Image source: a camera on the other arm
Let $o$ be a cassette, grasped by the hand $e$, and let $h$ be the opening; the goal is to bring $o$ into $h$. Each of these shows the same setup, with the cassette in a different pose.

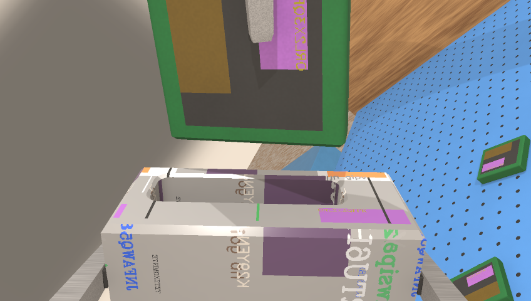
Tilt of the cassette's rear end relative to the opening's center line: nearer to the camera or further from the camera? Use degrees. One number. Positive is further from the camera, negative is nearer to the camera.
-4.1

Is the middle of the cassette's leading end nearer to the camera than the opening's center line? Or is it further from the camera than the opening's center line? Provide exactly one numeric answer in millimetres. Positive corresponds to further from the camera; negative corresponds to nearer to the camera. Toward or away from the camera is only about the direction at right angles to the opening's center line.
4.8

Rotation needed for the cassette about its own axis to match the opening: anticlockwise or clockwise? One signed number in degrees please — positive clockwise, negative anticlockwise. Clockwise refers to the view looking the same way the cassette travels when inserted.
-13.5

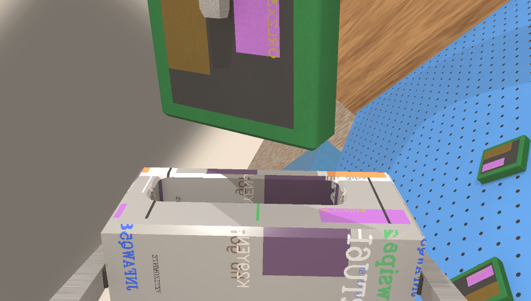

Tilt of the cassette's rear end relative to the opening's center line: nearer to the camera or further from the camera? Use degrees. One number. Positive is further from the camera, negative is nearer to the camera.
-2.8

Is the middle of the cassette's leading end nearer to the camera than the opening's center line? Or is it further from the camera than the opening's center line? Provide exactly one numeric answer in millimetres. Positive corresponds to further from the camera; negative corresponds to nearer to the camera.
-0.9

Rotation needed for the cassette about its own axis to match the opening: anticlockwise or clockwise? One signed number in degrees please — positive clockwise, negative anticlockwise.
-32.8

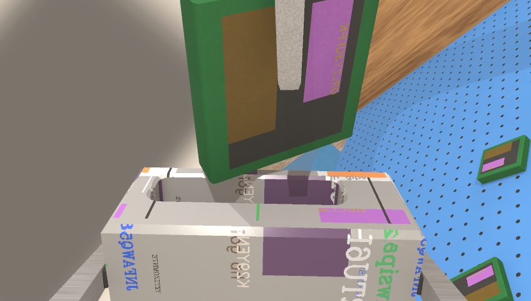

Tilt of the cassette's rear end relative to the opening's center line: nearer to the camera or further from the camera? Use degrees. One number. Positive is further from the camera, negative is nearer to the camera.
-20.2

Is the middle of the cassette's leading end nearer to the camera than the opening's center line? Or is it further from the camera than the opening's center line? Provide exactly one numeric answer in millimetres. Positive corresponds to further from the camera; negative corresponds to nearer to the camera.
15.6

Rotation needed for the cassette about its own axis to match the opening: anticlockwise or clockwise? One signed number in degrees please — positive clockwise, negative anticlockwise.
27.9
